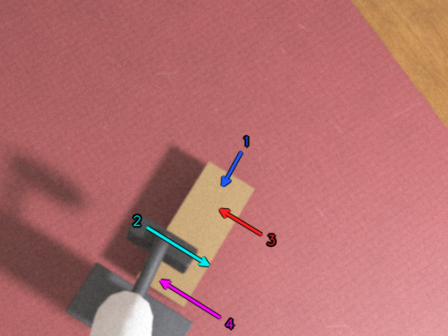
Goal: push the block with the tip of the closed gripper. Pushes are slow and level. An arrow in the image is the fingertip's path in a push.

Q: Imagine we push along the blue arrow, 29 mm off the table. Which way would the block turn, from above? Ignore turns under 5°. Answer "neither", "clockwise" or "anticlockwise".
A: neither
